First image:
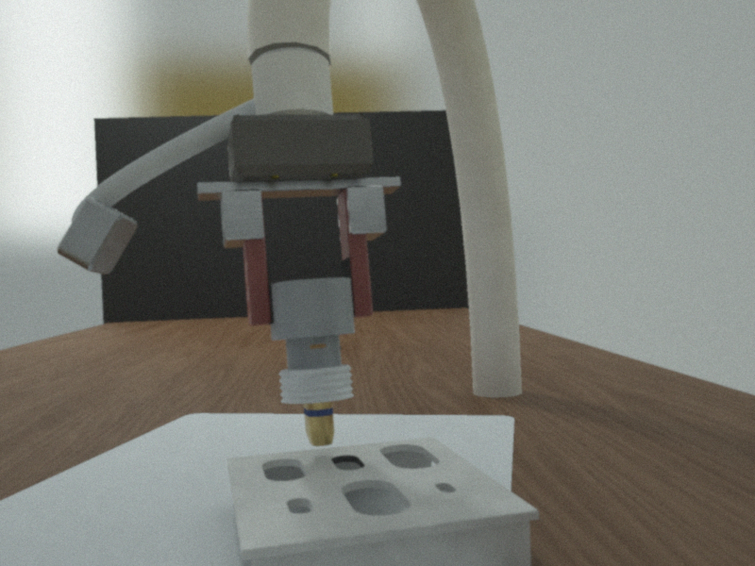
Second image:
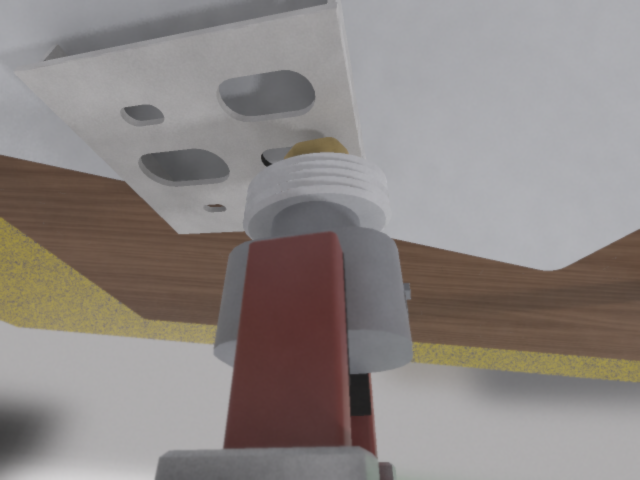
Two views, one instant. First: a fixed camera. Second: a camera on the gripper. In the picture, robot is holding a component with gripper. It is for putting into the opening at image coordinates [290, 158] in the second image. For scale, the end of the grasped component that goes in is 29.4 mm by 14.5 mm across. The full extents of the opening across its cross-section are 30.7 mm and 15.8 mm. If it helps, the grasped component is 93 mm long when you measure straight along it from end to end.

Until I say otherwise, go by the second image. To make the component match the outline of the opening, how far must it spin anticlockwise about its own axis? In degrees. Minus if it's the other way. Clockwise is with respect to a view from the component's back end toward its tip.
0

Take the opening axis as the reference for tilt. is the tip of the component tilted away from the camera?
yes

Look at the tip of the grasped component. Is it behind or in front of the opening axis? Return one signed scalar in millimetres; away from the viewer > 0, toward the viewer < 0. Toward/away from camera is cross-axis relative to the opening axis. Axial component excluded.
-17.6

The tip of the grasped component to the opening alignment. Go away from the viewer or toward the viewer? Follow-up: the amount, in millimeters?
Away, 17.6 mm

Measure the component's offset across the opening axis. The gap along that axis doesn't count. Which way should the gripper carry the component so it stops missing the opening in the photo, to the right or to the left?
It should carry it to the left.

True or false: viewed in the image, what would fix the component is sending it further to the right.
False

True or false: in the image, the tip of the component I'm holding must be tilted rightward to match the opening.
True

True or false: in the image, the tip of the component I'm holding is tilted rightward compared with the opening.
False

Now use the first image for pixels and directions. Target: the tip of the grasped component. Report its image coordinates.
x=320, y=443

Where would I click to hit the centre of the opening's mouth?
x=347, y=462

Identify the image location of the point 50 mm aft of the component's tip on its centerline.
x=313, y=357

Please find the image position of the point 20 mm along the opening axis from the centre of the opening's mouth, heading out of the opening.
x=346, y=426

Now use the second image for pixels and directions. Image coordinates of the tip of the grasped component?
x=316, y=149

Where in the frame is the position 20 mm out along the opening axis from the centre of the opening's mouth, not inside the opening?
x=284, y=189

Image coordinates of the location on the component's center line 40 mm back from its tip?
x=315, y=219

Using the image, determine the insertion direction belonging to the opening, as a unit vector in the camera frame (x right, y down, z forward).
[0.10, -0.85, 0.52]

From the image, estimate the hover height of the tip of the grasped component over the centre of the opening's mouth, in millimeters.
7.9 mm

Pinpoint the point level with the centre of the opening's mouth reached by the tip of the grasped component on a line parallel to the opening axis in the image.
x=317, y=137

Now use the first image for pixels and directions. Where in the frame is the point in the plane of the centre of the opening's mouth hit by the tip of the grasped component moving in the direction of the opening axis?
x=321, y=456
